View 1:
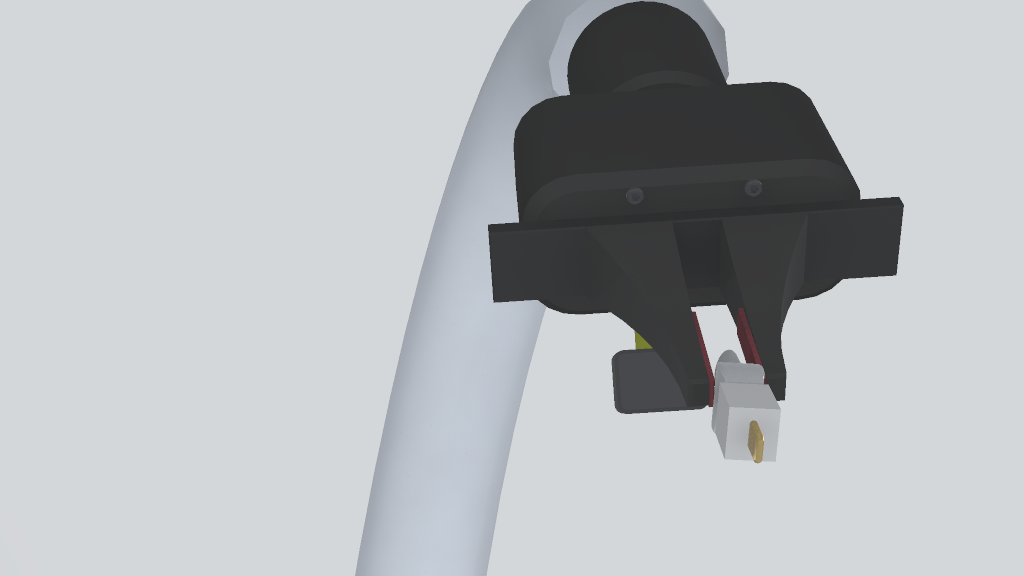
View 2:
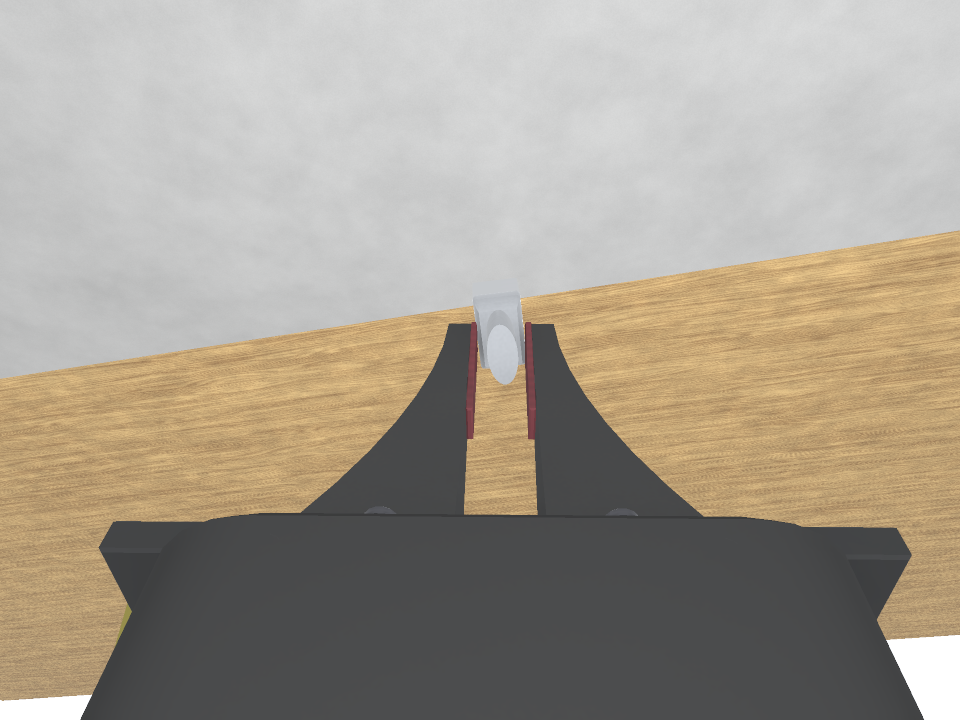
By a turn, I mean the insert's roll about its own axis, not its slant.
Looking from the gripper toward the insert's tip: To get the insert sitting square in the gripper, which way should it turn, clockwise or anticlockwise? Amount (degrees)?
Clockwise, 6.4°

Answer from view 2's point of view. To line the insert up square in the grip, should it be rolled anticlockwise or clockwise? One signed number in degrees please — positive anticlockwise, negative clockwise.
-6.4
